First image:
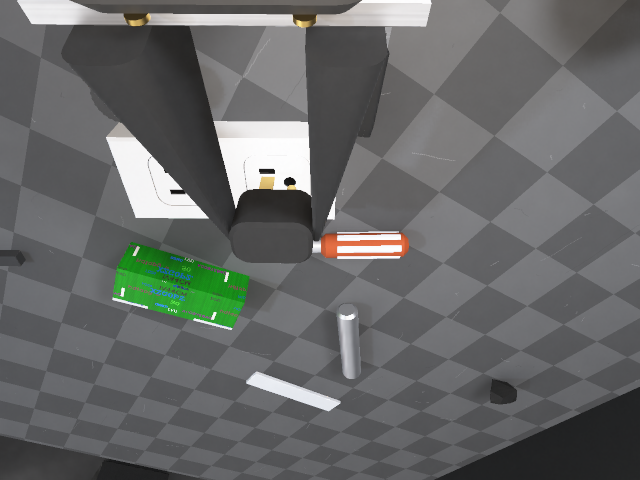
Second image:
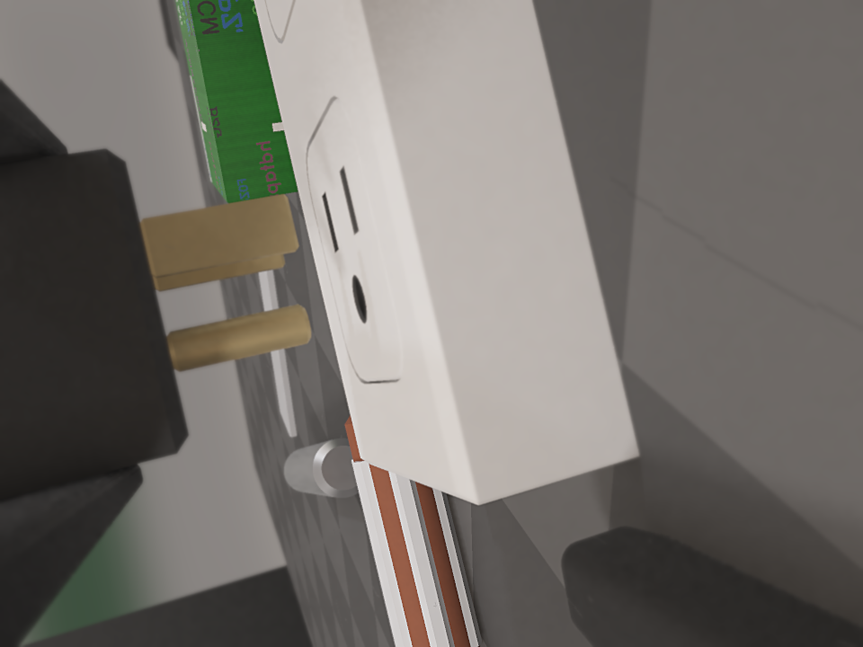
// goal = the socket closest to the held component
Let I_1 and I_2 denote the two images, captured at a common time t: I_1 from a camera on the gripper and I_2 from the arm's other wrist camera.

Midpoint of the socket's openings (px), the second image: (348, 252)
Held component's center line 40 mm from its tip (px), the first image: (271, 242)
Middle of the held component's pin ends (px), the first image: (279, 188)
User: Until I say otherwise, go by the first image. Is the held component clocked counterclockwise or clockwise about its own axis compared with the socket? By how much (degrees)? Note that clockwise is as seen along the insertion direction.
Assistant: 0°
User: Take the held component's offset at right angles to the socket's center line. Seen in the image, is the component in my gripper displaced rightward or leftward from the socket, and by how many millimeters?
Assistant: Rightward, 1.3 mm
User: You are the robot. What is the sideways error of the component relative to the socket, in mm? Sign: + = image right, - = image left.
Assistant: +1.3 mm
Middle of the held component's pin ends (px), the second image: (295, 274)
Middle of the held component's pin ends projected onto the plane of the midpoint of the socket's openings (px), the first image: (281, 180)
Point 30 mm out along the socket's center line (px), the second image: (91, 303)
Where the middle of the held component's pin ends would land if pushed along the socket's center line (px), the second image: (353, 263)
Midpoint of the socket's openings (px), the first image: (278, 182)
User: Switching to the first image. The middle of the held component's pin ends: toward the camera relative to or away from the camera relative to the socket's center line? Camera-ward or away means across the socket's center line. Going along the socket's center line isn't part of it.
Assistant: Toward
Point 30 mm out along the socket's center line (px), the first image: (272, 218)
